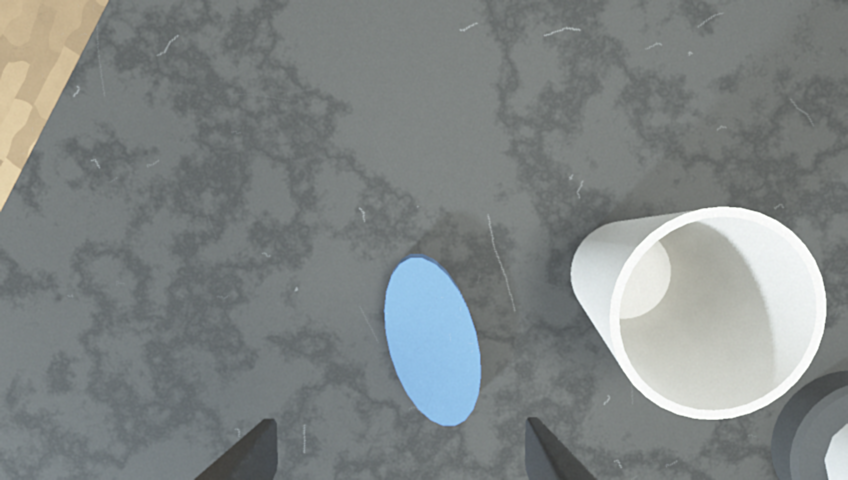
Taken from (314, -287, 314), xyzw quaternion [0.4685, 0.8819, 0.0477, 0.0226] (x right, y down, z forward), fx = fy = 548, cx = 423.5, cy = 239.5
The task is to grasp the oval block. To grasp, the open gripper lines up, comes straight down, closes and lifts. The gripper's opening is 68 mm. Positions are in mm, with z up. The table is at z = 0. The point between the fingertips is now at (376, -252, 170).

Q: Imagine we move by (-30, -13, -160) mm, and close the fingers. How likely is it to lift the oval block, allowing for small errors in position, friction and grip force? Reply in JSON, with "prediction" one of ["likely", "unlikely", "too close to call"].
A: {"prediction": "unlikely"}

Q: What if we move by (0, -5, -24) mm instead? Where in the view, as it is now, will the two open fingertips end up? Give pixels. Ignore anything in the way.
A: (284, 399) and (498, 398)
